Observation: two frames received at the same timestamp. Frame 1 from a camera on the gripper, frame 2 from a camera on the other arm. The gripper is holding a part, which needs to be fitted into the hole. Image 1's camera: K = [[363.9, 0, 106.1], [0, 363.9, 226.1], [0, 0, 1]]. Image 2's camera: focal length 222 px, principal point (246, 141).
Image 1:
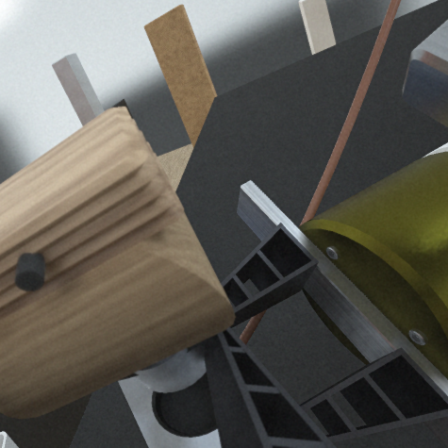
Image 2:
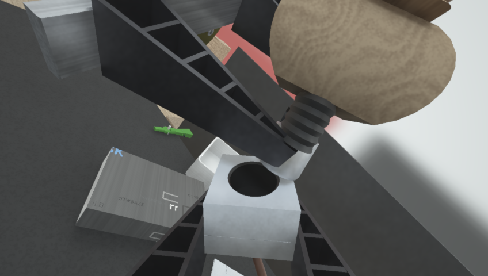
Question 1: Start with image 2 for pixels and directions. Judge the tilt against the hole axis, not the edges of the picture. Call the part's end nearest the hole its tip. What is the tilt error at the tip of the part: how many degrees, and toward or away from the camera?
11° toward the camera
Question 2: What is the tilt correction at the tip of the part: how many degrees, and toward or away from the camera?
11° away from the camera
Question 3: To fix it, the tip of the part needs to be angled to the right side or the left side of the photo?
It needs to be angled to the right side.
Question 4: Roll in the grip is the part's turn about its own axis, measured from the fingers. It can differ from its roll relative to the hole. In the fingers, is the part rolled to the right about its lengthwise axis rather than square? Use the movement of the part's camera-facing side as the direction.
yes
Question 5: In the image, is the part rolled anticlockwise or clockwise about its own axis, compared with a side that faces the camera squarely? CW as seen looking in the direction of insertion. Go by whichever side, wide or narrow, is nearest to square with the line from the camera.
anticlockwise
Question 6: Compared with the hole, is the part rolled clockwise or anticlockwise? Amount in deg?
clockwise, 10°
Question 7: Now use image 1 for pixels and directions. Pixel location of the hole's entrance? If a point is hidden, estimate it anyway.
(194, 394)
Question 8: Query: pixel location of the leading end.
(176, 362)
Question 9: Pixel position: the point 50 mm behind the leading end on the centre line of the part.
(87, 272)
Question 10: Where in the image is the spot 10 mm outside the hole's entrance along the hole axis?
(192, 391)
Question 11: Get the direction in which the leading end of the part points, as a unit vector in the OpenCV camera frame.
[0.55, 0.65, 0.53]
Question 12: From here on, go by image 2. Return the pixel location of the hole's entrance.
(253, 176)
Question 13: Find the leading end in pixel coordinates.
(277, 166)
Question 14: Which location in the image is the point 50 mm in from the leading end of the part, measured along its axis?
(342, 54)
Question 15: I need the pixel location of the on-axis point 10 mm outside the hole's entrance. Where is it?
(255, 155)
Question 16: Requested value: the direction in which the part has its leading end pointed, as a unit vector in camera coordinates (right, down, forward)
[-0.46, 0.86, 0.21]
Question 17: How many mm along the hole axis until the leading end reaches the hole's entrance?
5.9 mm
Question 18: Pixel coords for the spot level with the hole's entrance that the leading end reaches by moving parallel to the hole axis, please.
(276, 178)
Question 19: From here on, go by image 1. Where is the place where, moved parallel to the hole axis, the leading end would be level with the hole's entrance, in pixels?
(178, 365)
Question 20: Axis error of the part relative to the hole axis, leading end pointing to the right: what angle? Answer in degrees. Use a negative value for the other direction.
19
